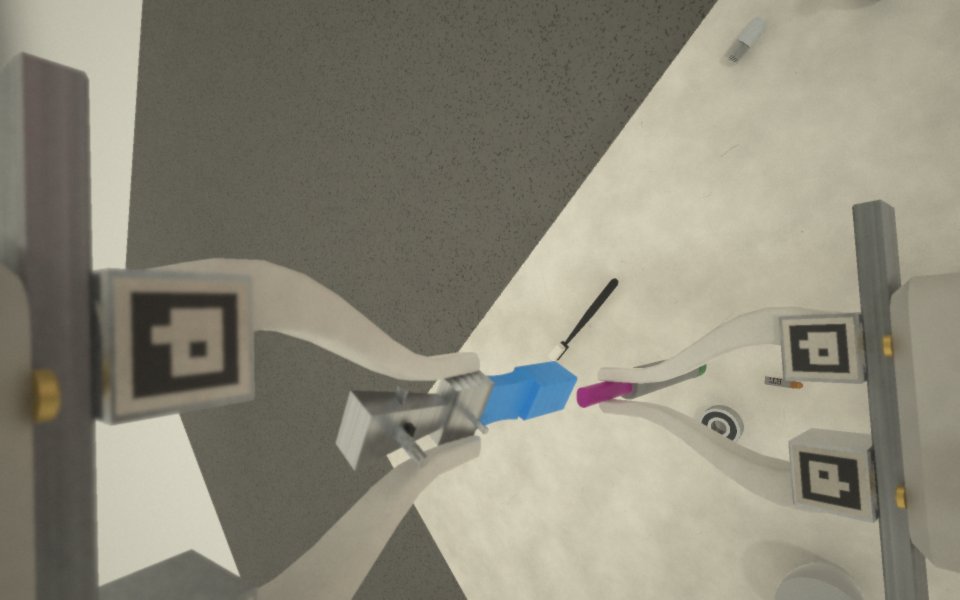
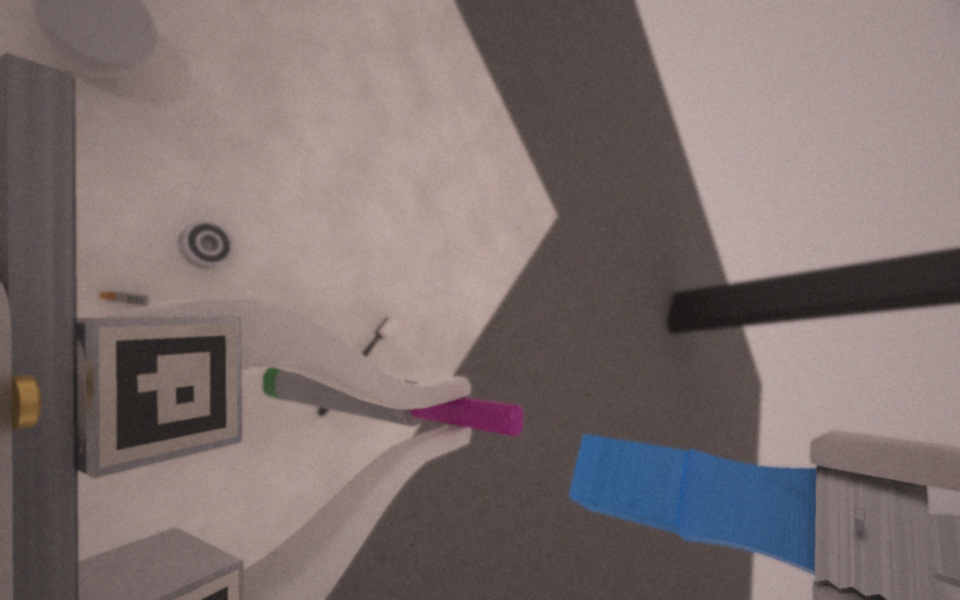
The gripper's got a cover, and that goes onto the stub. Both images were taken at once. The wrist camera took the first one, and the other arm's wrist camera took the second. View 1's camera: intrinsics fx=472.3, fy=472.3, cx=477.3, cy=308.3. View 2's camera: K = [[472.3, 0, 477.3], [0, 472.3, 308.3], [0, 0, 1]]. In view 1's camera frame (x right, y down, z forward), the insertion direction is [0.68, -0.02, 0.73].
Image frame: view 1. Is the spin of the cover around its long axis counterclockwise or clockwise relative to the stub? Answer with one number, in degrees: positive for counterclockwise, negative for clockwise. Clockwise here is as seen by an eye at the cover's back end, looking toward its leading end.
-28
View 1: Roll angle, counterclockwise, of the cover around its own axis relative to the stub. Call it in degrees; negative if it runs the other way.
-28
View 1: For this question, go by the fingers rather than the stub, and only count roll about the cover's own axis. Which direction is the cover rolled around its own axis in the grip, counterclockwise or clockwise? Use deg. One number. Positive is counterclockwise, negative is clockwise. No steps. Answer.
-28
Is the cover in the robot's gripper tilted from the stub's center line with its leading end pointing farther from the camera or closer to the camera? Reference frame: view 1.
Closer
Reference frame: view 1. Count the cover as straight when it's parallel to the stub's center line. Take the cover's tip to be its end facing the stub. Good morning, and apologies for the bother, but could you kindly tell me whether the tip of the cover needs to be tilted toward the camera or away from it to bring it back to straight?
Away
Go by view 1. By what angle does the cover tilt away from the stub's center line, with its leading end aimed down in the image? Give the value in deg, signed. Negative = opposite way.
+1
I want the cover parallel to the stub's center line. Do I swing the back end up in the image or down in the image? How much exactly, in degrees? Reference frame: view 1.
1 deg down
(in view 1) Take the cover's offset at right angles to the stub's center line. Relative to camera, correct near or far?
Far
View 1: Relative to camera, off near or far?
Near
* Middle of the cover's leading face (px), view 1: (558, 385)
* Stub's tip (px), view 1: (582, 397)
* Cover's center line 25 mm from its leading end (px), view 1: (506, 396)
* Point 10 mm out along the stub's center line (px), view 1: (566, 402)
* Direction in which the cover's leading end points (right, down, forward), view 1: [0.71, -0.01, 0.71]
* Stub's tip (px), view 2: (518, 420)
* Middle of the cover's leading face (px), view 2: (585, 471)
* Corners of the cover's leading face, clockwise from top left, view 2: (582, 432), (601, 449), (589, 510), (567, 497)
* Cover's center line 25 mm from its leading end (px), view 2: (726, 502)
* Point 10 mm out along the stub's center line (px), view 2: (556, 427)
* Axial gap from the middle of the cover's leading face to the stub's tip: 18.4 mm
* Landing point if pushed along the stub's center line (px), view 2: (510, 455)
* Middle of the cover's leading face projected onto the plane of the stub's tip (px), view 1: (588, 377)
